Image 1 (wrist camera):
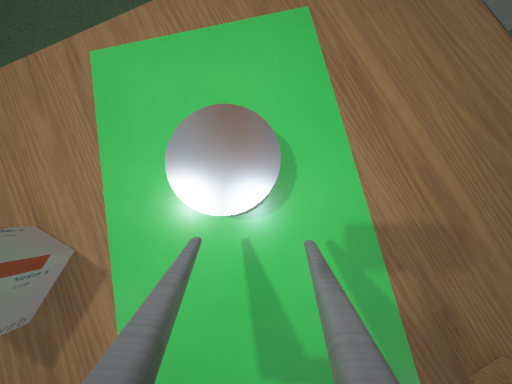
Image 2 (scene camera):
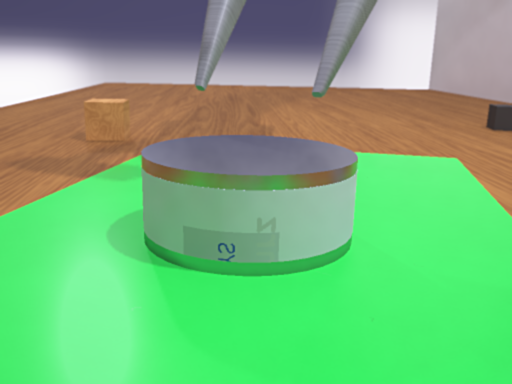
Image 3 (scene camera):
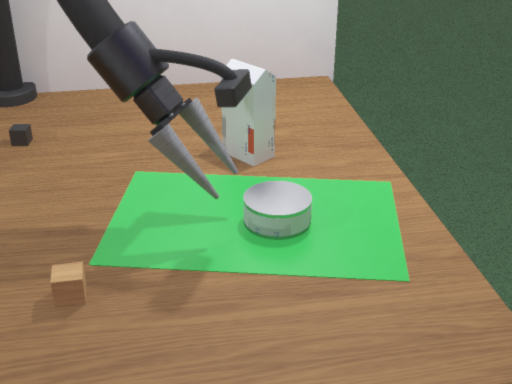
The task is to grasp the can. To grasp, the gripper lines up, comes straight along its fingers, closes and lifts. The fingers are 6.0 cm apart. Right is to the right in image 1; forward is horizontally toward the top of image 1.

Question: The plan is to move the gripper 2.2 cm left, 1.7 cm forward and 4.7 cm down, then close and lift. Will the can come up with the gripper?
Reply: No.

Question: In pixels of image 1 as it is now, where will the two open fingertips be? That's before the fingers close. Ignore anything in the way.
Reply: (193, 212) and (264, 214)

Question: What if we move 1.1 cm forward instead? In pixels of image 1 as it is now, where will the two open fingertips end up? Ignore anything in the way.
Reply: (202, 220) and (303, 222)
